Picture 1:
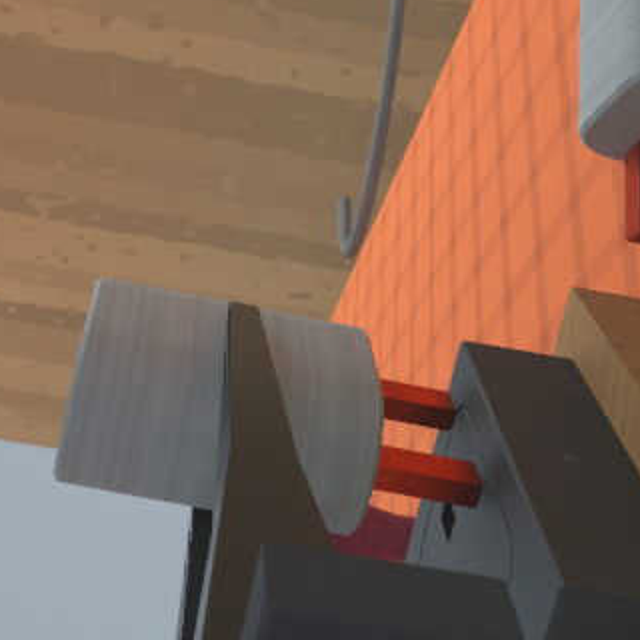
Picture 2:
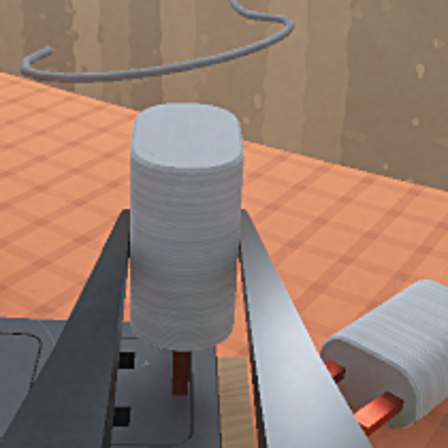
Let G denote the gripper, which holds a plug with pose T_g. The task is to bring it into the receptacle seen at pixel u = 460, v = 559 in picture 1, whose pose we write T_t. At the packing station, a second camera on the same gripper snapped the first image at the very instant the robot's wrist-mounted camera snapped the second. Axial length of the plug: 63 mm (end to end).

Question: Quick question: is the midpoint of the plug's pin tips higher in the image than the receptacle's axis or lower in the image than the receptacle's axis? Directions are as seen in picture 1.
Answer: Higher
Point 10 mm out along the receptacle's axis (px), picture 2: (120, 355)
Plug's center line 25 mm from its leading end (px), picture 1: (312, 417)
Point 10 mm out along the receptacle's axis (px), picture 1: (398, 549)
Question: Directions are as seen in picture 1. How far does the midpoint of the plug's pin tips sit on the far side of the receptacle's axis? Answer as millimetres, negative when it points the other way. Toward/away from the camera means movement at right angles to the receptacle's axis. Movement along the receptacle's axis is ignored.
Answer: +0.6
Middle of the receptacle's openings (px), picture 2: (121, 387)
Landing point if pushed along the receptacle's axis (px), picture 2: (180, 365)
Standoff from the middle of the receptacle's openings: 1.1 mm
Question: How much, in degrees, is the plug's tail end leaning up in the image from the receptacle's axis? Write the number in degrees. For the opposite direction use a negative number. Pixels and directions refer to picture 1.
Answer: +1
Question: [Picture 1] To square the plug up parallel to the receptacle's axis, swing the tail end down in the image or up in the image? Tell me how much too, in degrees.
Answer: 1° down
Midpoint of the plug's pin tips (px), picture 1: (463, 446)
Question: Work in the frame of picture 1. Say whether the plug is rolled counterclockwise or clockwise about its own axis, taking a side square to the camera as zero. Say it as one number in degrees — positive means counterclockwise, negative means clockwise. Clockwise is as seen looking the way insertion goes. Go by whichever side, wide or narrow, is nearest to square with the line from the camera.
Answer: -28
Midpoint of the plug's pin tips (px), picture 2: (180, 361)
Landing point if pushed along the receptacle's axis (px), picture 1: (469, 447)
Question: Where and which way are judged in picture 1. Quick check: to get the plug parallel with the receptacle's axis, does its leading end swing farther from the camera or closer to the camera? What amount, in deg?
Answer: 1° closer
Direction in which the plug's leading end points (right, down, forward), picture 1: [0.98, 0.21, 0.06]
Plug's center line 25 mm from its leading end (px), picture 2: (182, 280)
